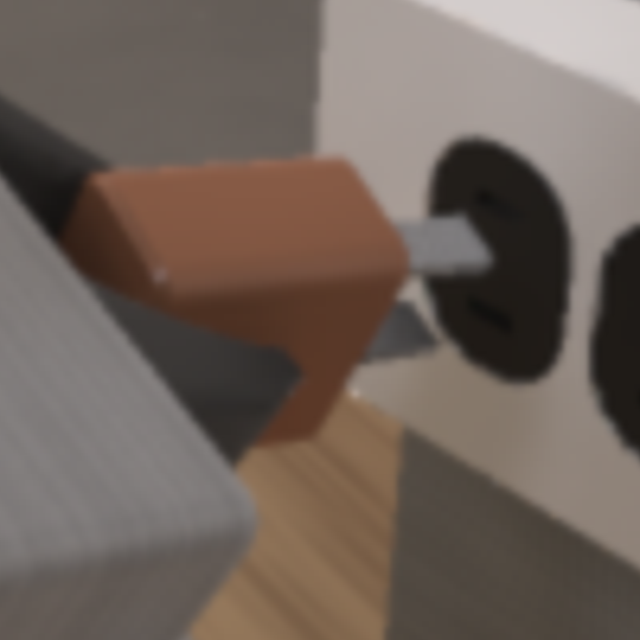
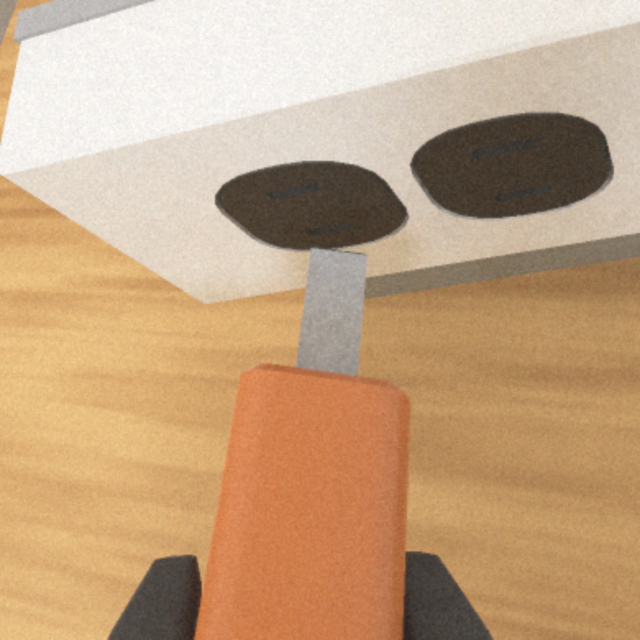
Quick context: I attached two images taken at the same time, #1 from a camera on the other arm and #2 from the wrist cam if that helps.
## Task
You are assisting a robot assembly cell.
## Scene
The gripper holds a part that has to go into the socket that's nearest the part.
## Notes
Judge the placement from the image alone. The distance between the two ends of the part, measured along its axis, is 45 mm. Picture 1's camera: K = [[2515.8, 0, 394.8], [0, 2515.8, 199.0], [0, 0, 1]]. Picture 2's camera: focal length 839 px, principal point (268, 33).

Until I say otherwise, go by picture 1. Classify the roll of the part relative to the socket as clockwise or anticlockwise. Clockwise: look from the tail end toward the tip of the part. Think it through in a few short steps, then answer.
Across its tip, its midline runs from (436, 263) to (466, 307)
Matched to the socket, that would run from (432, 273) to (470, 297)
So it's rolled about 23° clockwise
Answer: Clockwise
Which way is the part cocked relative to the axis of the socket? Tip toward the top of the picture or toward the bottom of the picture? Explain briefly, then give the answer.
Tip at (451, 285)
30 mm back along its center line: (211, 312)
If it were straight, that would be at (226, 369)
The difference has a component of 58.9 px toward the top of the picture
At about 10.45 px/mm, that's 58.9 / 10.45 = 5.6 mm
Its tail end leans asin(5.6 / 30) = 11° that way, so its tip points toward the bottom of the picture
Answer: Down
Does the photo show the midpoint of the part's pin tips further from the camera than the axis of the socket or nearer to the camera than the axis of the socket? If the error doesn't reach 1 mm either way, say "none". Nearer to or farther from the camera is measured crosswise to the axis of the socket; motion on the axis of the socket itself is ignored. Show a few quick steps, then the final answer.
Picture 1: tip at (451, 285), socket at (494, 262)
Picture 2: tip at (336, 277), socket at (313, 211)
Let g be the gap along the axis, d the offset away from picture 1's camera, and s the offset downward in picture 1
s ≈ 0.7 mm
In picture 1 it looks 5.0 mm out along the axis: 0.75 g + 0.66 d = 5.0
In picture 2 it looks 2.4 mm across the axis (right is positive): -0.54 d + 0.84 s = 2.4
Solving: g = 9.6 mm, d = -3.4 mm
Answer: Nearer
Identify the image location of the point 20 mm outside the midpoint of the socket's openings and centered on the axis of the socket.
(356, 314)
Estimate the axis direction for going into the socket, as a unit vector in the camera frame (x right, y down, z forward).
[0.73, -0.25, 0.64]
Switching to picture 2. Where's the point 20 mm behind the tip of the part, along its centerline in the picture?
(318, 458)
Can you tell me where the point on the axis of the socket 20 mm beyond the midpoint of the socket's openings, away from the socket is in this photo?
(321, 375)
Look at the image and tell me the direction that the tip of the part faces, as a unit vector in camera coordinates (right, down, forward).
[0.15, -0.74, 0.66]
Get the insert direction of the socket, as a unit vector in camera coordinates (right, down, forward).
[-0.01, -0.81, 0.59]
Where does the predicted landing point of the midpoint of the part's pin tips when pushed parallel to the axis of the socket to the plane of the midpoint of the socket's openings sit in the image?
(332, 202)
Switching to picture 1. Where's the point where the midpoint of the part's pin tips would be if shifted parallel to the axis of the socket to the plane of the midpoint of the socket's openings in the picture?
(516, 260)
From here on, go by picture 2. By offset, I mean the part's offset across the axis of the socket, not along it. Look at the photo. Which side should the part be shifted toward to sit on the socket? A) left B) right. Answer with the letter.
A
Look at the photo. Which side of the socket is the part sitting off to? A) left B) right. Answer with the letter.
B
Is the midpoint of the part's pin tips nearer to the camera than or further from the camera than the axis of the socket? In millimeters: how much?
Nearer, 2.4 mm
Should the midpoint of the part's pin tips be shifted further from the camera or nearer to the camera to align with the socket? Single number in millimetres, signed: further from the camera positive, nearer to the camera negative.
2.4
